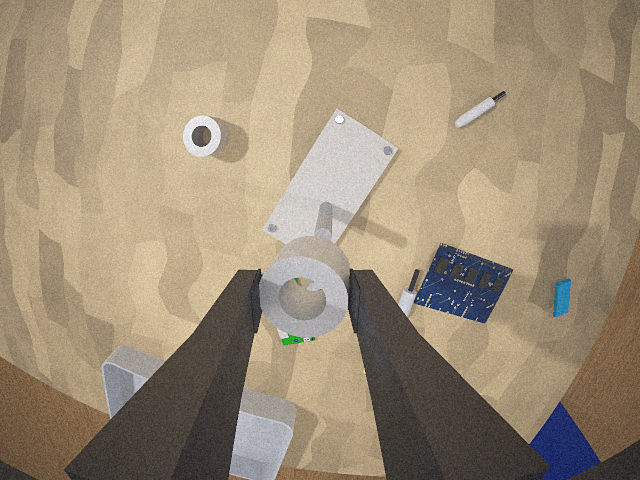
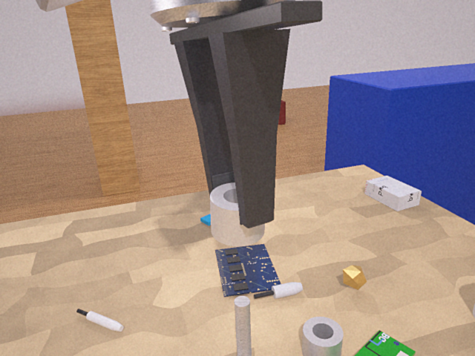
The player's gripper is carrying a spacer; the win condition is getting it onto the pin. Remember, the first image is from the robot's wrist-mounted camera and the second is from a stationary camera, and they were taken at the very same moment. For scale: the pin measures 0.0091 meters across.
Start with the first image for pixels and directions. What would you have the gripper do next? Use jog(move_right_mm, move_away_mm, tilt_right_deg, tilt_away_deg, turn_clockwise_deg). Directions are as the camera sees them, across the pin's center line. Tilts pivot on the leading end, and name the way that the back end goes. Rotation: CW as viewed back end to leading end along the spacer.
jog(2.3, 1.4, 5, -1, 0)
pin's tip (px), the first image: (322, 236)
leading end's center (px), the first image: (312, 272)
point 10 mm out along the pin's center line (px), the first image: (322, 243)
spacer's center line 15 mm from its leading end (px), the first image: (305, 291)
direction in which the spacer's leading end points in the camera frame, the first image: [0.14, -0.28, 0.95]
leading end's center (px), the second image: (237, 230)
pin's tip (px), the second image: (242, 301)
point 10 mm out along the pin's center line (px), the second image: (241, 287)
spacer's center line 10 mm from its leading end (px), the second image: (238, 214)
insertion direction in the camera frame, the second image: [0.04, 0.92, 0.40]
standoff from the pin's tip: 49.0 mm
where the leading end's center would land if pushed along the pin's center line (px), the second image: (241, 304)
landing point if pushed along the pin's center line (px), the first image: (318, 233)
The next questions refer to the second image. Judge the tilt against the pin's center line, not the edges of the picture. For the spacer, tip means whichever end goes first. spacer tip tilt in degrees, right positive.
-2.3
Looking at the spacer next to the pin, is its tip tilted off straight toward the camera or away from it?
Its tip is tilted off away from the camera.
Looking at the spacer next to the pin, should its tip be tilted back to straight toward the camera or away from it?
Its tip should be tilted back toward the camera.
